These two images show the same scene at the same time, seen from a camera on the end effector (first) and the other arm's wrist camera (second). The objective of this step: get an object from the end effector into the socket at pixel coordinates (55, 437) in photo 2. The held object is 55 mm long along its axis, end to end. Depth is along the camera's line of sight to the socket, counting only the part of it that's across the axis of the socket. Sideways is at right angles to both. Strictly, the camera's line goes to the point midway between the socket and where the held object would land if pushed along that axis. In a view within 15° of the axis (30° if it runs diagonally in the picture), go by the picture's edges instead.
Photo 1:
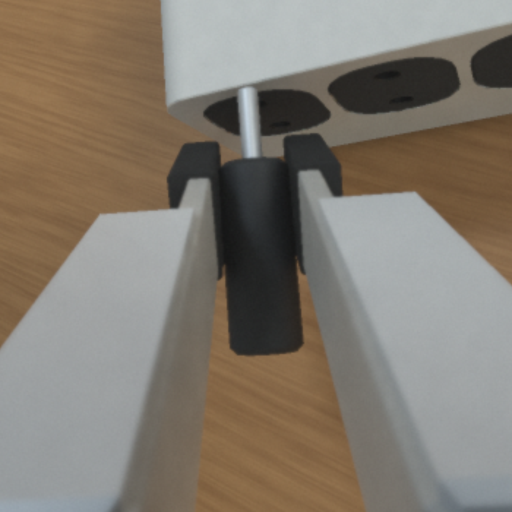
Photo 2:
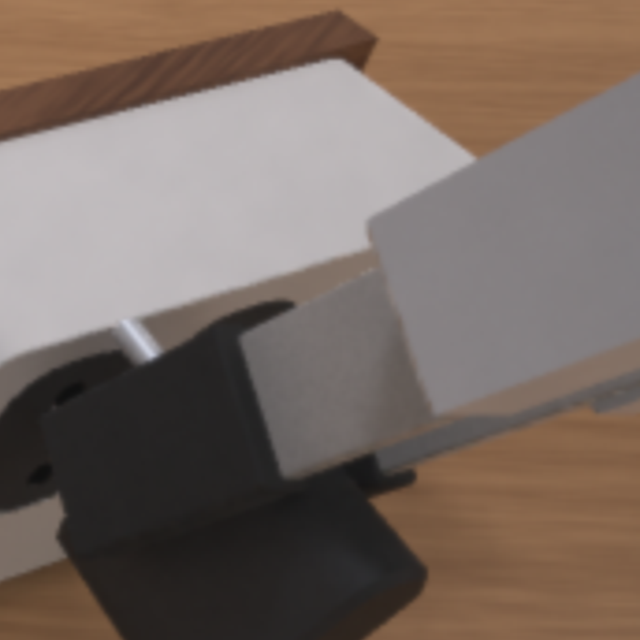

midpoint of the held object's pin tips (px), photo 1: (248, 101)
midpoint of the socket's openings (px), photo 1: (268, 115)
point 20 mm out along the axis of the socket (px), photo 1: (276, 192)
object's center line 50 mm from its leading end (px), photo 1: (264, 322)
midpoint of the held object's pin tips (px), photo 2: (86, 371)
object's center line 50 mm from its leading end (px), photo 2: (282, 636)
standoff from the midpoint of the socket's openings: 1 mm
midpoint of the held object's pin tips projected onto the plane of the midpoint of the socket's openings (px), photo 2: (82, 367)
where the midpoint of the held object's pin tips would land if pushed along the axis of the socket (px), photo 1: (247, 97)
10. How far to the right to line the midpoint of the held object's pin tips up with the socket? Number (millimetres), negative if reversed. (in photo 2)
-10
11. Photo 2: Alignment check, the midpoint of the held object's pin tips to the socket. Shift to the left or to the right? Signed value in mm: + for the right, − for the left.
-10
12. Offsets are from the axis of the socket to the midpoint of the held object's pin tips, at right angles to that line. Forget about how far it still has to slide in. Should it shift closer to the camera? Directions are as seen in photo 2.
No
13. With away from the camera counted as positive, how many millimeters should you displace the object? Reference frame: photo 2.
12 mm
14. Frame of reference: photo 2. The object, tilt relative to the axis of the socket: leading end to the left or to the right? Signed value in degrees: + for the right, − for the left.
+3.9
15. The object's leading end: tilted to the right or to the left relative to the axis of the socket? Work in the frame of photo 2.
right
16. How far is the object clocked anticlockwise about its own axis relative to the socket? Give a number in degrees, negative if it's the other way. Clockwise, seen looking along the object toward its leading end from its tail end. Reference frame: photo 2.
-20.2
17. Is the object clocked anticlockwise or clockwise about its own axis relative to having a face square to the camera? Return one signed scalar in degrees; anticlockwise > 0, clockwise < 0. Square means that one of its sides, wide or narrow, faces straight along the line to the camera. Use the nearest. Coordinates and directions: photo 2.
+32.1
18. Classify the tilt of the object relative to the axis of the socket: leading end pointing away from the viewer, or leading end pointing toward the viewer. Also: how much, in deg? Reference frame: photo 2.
toward, 1.3 deg
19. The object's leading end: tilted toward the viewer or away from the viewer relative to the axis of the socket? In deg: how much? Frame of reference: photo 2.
toward, 1.3 deg
